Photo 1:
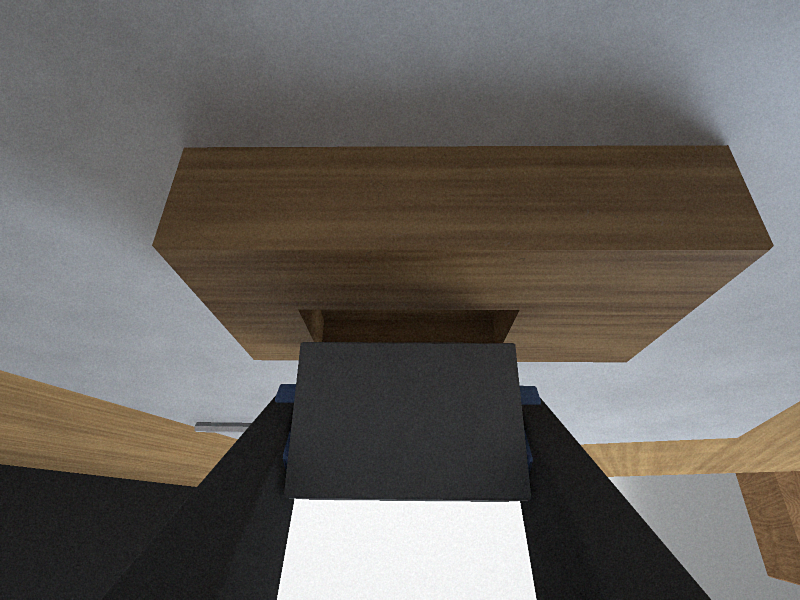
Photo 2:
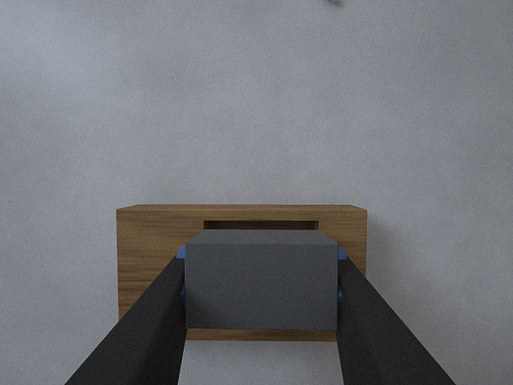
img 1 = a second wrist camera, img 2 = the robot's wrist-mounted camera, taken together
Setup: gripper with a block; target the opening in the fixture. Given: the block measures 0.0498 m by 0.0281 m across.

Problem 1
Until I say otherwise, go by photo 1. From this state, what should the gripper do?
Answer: Swing the block's back end 3 deg to the near side, pivoting on its leading end. Move the block 1 mm to the far side. Then slide it straight in.

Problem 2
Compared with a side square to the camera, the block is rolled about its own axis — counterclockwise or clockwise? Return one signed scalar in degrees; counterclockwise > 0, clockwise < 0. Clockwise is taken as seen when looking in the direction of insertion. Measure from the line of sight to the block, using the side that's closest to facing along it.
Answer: 0
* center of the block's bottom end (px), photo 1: [407, 359]
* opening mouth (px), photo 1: [408, 335]
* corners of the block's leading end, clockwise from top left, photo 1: [303, 341], [512, 342], [492, 374], [322, 373]
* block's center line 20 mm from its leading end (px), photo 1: [407, 439]
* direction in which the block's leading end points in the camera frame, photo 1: [0.01, -0.91, 0.42]
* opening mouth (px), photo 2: [260, 254]
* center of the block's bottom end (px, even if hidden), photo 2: [261, 261]
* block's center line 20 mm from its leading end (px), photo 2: [261, 274]
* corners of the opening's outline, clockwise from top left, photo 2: [203, 220], [318, 220], [317, 287], [204, 287]
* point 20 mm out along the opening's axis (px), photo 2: [260, 267]
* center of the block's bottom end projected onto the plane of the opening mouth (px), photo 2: [261, 256]
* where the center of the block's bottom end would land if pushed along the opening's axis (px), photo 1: [407, 333]
